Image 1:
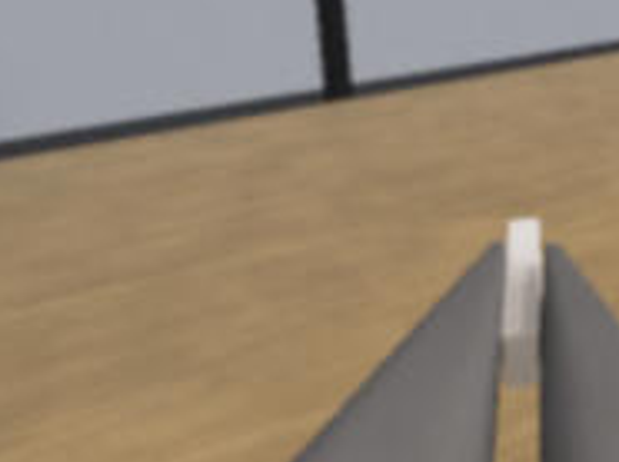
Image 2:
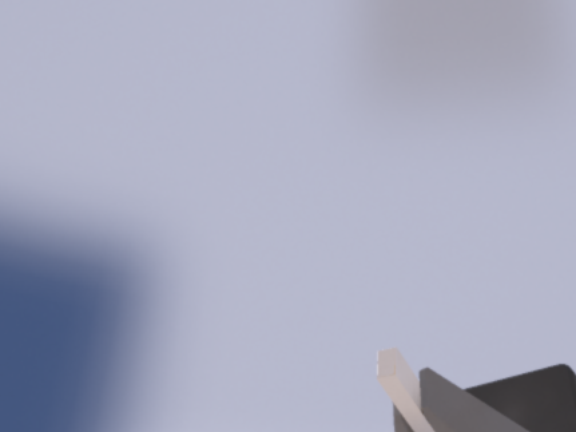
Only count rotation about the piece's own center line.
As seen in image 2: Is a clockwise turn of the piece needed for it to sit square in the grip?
No
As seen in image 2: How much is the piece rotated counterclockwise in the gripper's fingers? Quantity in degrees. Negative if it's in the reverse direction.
-5.1
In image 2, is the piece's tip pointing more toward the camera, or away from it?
Toward
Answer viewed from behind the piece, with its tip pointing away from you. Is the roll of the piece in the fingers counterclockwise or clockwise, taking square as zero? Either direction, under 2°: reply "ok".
Counterclockwise
